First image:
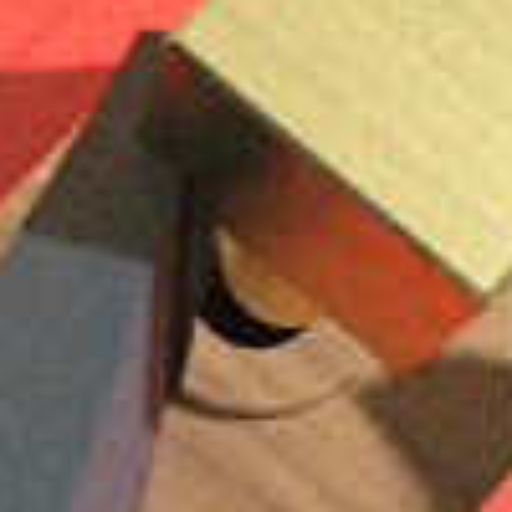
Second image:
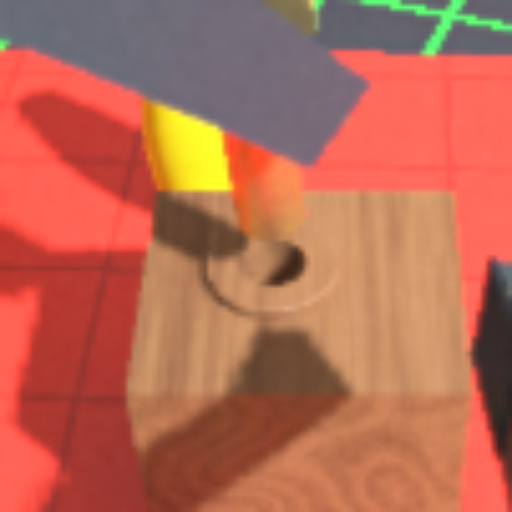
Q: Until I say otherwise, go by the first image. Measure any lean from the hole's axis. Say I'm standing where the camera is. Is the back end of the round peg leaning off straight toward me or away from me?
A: Toward
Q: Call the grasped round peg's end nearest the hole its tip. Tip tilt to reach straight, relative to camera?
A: 6° toward the camera.
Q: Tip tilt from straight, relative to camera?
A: 6° away from the camera.
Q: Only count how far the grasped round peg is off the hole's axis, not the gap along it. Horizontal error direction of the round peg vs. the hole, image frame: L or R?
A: R
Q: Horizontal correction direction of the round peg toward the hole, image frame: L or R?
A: L
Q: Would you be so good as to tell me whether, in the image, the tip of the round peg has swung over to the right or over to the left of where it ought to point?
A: It has swung 3° over to the left.
